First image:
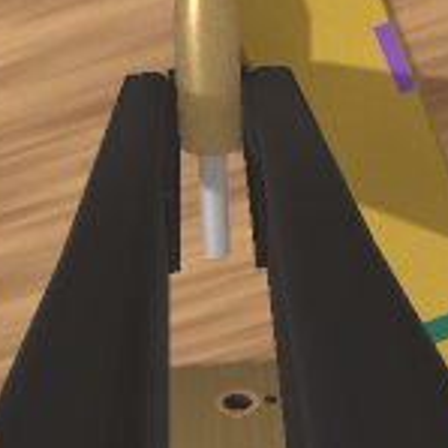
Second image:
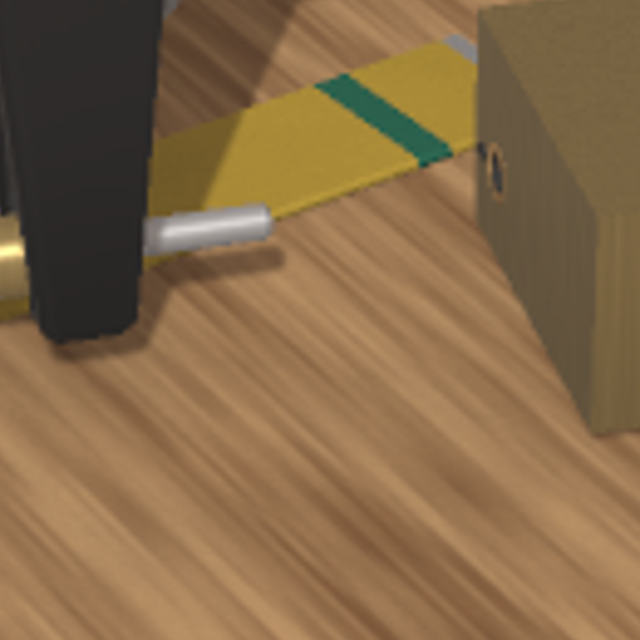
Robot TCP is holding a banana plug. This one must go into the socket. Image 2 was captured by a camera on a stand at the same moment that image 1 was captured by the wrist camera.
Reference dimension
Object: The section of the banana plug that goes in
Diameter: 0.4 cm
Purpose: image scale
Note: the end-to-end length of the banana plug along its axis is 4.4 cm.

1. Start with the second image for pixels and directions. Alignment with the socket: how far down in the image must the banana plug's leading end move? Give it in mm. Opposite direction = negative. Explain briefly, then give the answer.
Leading end at (269, 220), socket at (496, 173)
Gap along the axis ≈ 26.0 mm
Pushed straight in, it lands at (501, 188)
Its miss has a component of 15.4 px down in the image
Scale that way ≈ 9.28 px/mm
Offset = 15.4 / 9.28 = 1.7 mm
Answer: -1.7

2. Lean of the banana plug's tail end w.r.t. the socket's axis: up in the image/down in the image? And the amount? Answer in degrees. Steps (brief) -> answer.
Leading end at (269, 220)
20 mm back along its center line: (89, 245)
If it were straight, that would be at (89, 245)
The difference has a component of 0.0 px down in the image
At about 9.41 px/mm, that's 0.0 / 9.41 = 0.0 mm
Its tail end leans asin(0.0 / 20) = 0° that way
Answer: 0°
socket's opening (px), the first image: (237, 402)
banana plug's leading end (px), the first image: (217, 255)
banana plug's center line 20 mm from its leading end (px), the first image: (210, 130)
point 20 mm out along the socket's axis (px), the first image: (232, 293)
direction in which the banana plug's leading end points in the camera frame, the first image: [0.05, 0.93, 0.37]
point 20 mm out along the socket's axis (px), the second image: (319, 198)
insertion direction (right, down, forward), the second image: [0.97, -0.16, 0.17]
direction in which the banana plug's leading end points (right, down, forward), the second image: [0.97, -0.16, 0.17]
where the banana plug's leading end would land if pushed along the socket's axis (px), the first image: (224, 400)

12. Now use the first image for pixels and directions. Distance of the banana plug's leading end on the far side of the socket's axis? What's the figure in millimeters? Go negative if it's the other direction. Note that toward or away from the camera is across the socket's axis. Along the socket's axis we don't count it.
0.7
